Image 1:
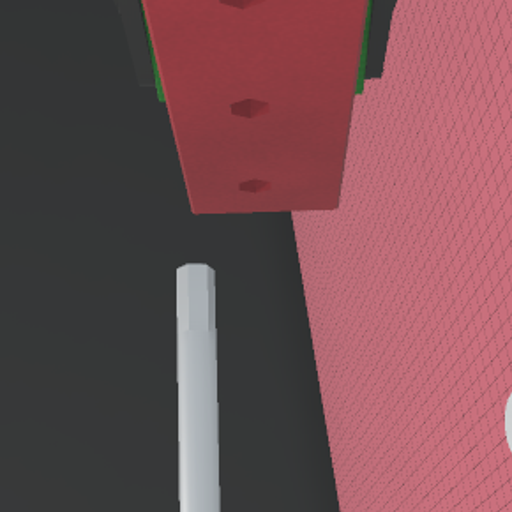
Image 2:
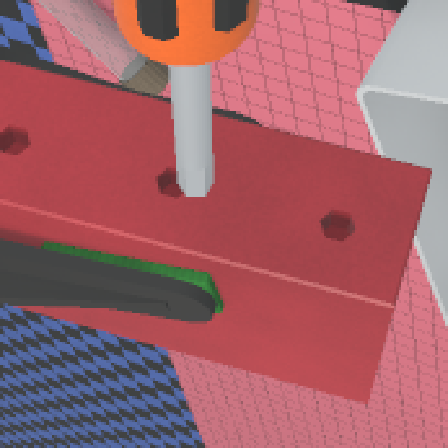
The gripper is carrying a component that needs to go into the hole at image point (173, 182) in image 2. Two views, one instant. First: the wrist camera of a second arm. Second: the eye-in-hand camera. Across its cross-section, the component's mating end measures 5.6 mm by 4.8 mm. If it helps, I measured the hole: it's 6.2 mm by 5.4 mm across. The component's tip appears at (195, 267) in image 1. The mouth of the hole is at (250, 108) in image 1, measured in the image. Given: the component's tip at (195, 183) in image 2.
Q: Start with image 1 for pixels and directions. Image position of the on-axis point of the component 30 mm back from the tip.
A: (199, 473)
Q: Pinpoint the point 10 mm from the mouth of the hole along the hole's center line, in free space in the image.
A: (251, 175)
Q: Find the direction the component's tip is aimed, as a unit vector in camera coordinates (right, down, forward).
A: [-0.03, -0.99, 0.16]
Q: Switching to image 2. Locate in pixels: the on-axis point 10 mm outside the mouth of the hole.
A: (171, 155)
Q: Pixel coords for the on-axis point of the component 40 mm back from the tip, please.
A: (189, 50)
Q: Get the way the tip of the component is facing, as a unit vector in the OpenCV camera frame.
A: [0.04, 0.32, 0.95]
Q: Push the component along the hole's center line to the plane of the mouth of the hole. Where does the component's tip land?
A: (198, 237)
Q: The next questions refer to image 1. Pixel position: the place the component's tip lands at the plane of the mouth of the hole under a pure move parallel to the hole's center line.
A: (193, 132)
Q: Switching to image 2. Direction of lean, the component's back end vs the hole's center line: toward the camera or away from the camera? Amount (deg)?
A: 0 degrees
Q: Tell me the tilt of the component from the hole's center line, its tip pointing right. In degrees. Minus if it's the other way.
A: 0
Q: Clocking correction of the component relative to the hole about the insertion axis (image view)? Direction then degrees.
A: CW 18 deg
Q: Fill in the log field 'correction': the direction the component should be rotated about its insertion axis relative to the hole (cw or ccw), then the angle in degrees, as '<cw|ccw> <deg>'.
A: cw 18
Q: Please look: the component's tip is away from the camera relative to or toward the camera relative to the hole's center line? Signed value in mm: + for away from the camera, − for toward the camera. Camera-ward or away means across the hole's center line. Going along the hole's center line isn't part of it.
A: -10.6
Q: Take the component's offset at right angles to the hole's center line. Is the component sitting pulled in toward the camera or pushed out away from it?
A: Pulled in toward the camera, 10.6 mm.
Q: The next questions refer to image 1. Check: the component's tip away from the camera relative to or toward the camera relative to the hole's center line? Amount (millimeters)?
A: Away, 7.5 mm
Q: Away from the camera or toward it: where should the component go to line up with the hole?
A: Toward it
